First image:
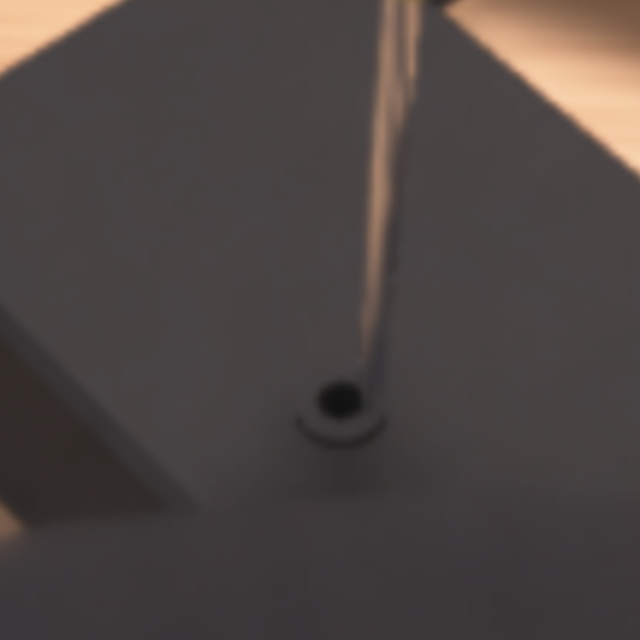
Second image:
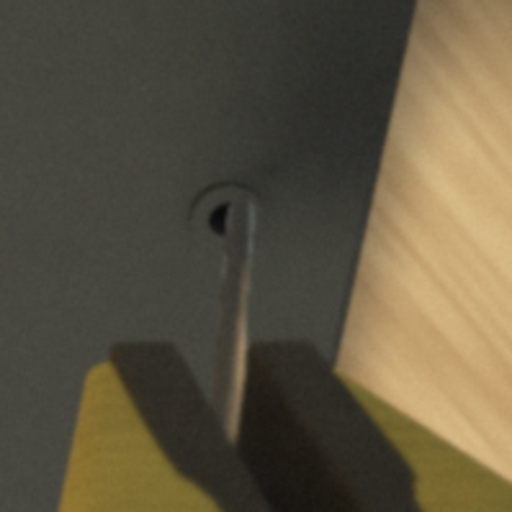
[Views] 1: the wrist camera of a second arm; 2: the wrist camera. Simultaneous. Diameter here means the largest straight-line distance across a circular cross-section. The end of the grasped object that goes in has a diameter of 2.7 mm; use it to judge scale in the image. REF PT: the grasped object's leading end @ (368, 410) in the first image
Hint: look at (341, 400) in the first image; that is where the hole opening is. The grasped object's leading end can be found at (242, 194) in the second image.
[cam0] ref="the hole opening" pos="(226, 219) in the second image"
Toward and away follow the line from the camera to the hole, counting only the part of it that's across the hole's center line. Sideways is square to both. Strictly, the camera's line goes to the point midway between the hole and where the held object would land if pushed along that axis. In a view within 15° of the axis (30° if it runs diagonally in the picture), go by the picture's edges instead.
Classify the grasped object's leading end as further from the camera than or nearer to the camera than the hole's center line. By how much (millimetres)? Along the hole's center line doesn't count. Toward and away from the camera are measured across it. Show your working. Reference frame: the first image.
The first image: tip at (368, 410), hole at (341, 400)
The second image: tip at (242, 194), hole at (226, 219)
Let g be the gap along the axis, d the offset away from the first image's camera, and s the offset to the right in the first image
s ≈ 2.4 mm
In the first image it looks -1.0 mm out along the axis: 0.57 g + 0.82 d - 0.01 s = -1.0
In the second image it looks 2.8 mm across the axis (right is positive): -0.96 d - 0.27 s = 2.8
Solving: g = 3.5 mm, d = -3.6 mm
Answer: nearer, 3.6 mm
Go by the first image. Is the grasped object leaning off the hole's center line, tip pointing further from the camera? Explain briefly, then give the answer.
Tip at (368, 410)
30 mm back along its center line: (391, 128)
If it were straight, that would be at (364, 187)
The difference has a component of 66.4 px further from the camera
At about 9.97 px/mm, that's 66.4 / 9.97 = 6.7 mm
Its rear end leans asin(6.7 / 30) = 13° that way, so its tip points nearer to the camera
Answer: no
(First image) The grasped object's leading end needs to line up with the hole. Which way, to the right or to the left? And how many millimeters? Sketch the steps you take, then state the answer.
Tip at (368, 410), hole at (341, 400)
Gap along the axis ≈ 3.5 mm
Pushed straight in, it lands at (369, 433)
Its miss has a component of 26.9 px to the right
Scale that way ≈ 11.23 px/mm
Offset = 26.9 / 11.23 = 2.4 mm
Answer: left, 2.4 mm
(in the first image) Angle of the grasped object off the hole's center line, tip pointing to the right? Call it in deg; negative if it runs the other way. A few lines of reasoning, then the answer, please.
Tip at (368, 410)
30 mm back along its center line: (391, 128)
If it were straight, that would be at (364, 187)
The difference has a component of 29.4 px to the right
At about 12.88 px/mm, that's 29.4 / 12.88 = 2.3 mm
Its rear end leans asin(2.3 / 30) = 4° that way, so its tip points to the left
Answer: -4
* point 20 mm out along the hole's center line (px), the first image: (336, 261)
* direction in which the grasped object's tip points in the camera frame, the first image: [-0.10, 0.72, 0.69]
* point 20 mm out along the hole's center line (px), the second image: (262, 284)
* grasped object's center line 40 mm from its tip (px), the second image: (227, 379)
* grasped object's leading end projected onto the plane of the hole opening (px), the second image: (237, 185)
